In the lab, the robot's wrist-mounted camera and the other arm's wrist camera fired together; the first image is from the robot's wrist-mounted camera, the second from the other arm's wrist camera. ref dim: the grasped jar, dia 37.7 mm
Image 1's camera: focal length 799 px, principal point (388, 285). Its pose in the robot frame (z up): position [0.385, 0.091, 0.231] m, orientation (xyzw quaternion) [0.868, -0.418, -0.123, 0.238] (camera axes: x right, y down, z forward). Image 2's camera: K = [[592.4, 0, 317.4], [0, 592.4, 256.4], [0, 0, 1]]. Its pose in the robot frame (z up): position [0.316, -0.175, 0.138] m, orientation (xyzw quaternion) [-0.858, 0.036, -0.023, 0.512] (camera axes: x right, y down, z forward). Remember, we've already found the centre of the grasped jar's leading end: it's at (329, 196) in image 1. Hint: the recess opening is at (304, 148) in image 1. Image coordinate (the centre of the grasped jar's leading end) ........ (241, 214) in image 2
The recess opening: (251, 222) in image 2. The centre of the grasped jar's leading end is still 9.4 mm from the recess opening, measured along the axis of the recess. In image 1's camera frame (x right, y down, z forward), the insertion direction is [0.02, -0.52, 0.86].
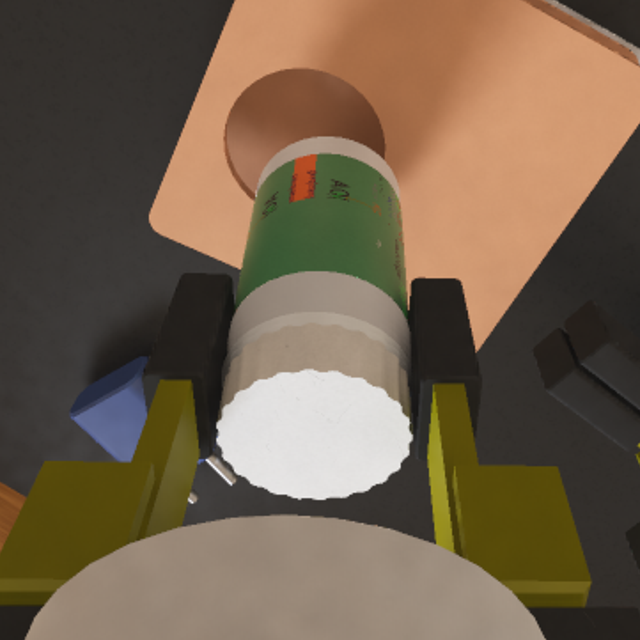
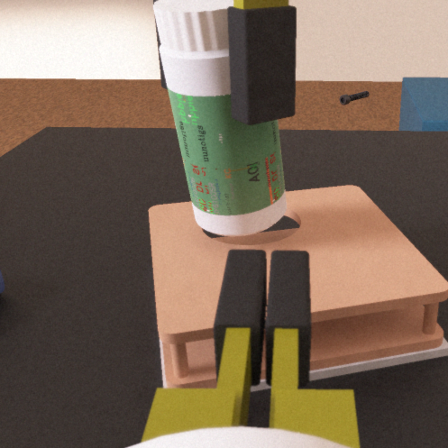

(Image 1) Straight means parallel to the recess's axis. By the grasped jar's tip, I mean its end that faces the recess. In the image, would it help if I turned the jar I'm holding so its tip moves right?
Yes

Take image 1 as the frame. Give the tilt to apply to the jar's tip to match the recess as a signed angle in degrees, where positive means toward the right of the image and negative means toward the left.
+4°

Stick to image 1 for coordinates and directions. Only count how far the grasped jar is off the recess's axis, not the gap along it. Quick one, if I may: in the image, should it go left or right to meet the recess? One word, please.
left

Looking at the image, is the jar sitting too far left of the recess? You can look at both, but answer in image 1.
No

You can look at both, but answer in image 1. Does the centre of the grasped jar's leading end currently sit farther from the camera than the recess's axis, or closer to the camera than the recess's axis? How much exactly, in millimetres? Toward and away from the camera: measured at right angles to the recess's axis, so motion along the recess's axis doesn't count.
8 mm farther

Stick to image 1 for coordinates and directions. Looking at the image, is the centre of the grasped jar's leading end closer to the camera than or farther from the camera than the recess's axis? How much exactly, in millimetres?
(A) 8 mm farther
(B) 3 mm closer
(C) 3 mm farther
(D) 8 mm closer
A

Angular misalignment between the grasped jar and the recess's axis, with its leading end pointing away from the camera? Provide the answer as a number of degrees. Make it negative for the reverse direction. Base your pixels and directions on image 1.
-7

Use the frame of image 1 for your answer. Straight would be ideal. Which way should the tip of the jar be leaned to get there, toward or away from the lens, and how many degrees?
Away from the lens, 7°
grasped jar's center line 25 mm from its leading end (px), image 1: (325, 252)
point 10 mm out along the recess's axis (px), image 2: (250, 201)
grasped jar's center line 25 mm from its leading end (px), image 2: (233, 158)
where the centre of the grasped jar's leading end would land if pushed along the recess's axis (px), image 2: (243, 234)
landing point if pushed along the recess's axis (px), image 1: (331, 182)
